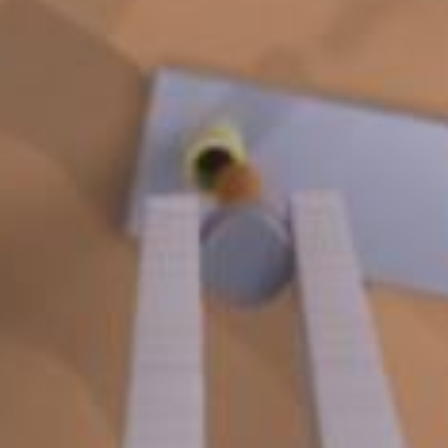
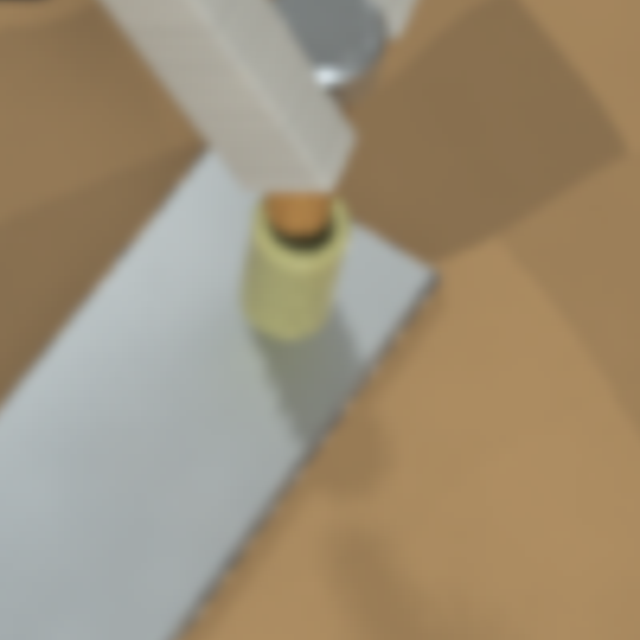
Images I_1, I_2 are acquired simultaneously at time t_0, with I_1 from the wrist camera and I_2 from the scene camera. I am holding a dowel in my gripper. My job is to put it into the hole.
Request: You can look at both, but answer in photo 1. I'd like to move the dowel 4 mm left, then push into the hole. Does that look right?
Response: No. Swing the dowel's back end 2.6° toward the top of the picture, pivoting on its tip. Then make that move, and slide it straight in.
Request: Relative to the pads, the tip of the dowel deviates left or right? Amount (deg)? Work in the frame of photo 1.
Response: Right, 1.3°
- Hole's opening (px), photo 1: (215, 169)
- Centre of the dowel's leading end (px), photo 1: (238, 183)
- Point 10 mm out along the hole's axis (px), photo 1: (217, 185)
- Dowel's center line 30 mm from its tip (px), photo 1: (245, 255)
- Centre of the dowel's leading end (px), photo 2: (297, 207)
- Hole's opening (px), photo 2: (301, 222)
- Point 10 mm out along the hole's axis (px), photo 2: (312, 173)
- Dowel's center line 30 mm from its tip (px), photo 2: (321, 36)
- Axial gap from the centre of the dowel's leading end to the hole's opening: 8 mm
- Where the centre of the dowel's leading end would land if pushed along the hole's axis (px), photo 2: (289, 248)
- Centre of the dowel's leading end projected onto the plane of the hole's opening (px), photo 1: (236, 170)
